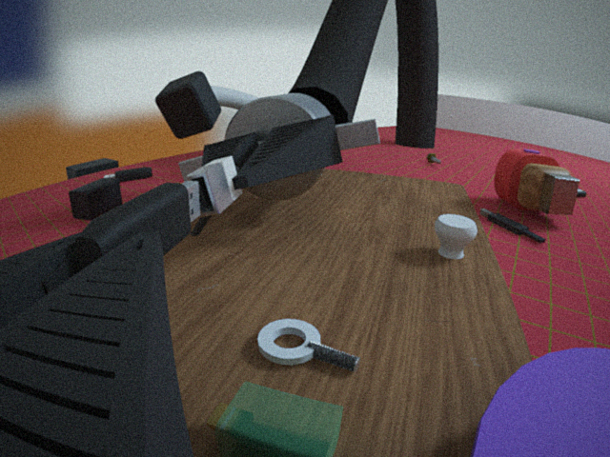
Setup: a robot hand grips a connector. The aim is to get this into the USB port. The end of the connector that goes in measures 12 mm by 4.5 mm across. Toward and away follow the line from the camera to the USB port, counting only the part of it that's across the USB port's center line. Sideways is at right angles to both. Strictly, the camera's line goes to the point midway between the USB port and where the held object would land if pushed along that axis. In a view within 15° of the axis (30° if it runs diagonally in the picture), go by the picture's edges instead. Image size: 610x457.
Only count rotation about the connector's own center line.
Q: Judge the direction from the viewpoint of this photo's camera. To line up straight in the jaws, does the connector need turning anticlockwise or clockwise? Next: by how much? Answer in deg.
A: anticlockwise, 3.8°
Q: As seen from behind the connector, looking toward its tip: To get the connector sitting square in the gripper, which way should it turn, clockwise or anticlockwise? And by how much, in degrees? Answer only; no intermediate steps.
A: anticlockwise, 3.8°
